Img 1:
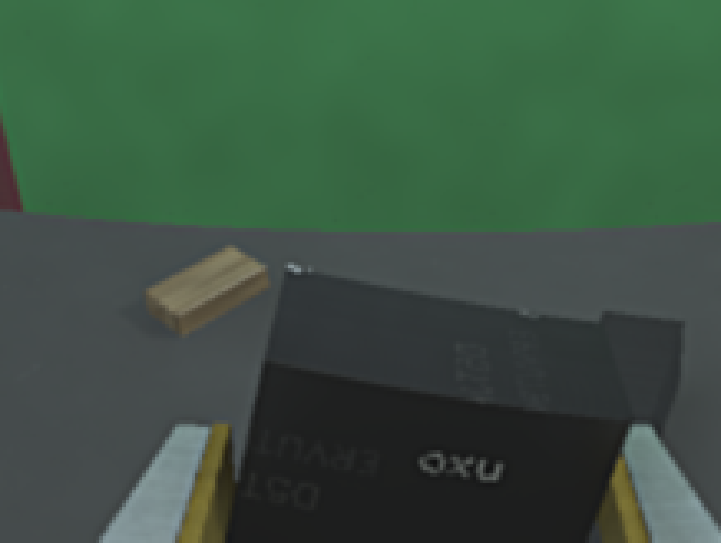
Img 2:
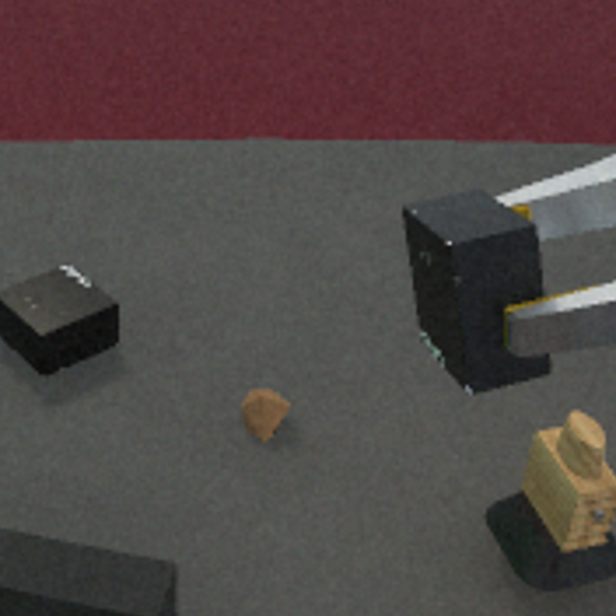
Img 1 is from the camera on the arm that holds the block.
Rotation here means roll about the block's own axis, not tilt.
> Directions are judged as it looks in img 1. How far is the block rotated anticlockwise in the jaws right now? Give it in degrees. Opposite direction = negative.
-13

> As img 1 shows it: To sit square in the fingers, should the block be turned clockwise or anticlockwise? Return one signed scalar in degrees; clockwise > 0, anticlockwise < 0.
-13

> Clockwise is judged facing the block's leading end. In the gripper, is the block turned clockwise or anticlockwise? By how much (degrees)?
Anticlockwise, 13°

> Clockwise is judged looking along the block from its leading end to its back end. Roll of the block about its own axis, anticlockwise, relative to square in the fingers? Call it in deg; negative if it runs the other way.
13
